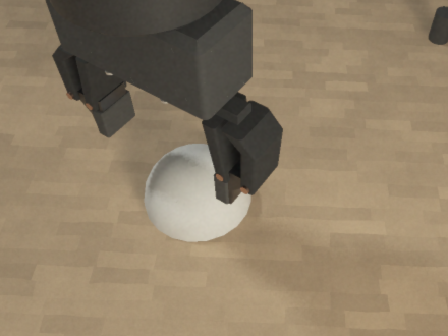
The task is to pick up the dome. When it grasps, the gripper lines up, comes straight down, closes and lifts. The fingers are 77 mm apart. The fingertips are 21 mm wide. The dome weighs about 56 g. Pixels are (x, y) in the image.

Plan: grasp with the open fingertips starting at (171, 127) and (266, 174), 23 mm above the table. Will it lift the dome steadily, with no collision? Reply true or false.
false
